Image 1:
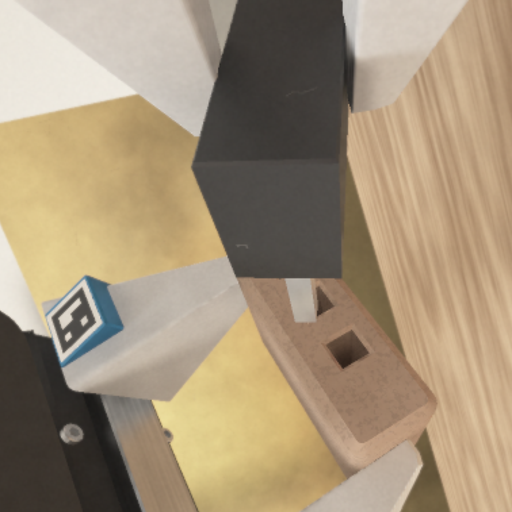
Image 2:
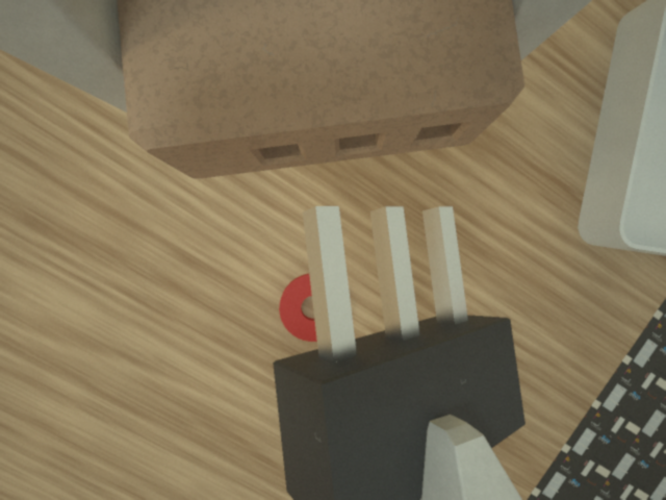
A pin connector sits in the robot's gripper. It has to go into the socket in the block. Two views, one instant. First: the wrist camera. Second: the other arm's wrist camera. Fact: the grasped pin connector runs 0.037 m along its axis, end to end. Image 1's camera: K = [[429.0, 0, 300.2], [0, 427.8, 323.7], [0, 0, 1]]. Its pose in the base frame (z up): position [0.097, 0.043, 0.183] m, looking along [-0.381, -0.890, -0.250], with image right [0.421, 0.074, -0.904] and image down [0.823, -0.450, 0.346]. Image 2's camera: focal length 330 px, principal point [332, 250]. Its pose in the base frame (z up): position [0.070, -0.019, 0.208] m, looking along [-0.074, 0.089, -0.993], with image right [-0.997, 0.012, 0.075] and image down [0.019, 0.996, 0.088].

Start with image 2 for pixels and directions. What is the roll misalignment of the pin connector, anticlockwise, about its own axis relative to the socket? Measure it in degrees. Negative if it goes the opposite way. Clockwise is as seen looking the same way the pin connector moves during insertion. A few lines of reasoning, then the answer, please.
Across its leading end, its midline runs from [308, 209] to [443, 208]
Matched to the socket, that would run from [298, 219] to [475, 198]
So it's rolled about 35° clockwise
Answer: -35
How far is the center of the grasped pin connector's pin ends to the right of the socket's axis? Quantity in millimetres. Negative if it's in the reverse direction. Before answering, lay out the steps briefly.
Leading end at [386, 209], socket at [359, 145]
Gap along the axis ≈ 9.7 mm
Pushed straight in, it lands at [378, 147]
Its miss has a component of 18.7 px to the right
Scale that way ≈ 6.6 px/mm
Offset = 18.7 / 6.6 = 2.8 mm
Answer: 2.8
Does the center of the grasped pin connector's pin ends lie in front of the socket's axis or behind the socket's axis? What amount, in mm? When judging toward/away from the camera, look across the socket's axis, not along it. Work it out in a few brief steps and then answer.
Image 2: leading end at [386, 209], socket at [359, 145]
Image 1: leading end at [311, 255], socket at [313, 301]
Let g be the gap along the axis, d the offset away from image 2's camera, and s the offset to the right in image 2
s ≈ 2.8 mm
In image 2 it looks 10.0 mm out along the axis: 0.94 g + 0.34 d - 0.01 s = 10.0
In image 1 it looks 0.7 mm across the axis (right is positive): 0.85 d - 0.52 s = 0.7
Solving: g = 9.8 mm, d = 2.5 mm
Answer: Behind, 2.5 mm
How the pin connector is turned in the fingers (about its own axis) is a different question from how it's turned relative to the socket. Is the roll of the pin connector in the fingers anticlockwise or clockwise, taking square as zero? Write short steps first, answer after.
Across its leading end, its midline runs from [308, 209] to [443, 208]
Square in the fingers, that would run from [301, 213] to [454, 205]
So it's rolled about 10° clockwise
Answer: Clockwise
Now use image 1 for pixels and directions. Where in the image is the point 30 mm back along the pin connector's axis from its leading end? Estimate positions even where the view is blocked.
[291, 104]
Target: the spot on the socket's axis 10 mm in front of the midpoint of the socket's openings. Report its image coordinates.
[309, 272]
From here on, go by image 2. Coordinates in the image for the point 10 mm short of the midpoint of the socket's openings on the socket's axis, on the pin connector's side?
[367, 210]
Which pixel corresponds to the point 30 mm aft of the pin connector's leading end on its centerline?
[411, 405]
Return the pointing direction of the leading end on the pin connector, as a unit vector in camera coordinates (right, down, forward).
[-0.12, -0.99, 0.05]
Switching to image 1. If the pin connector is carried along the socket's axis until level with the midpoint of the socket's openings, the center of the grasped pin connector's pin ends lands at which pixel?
[314, 285]
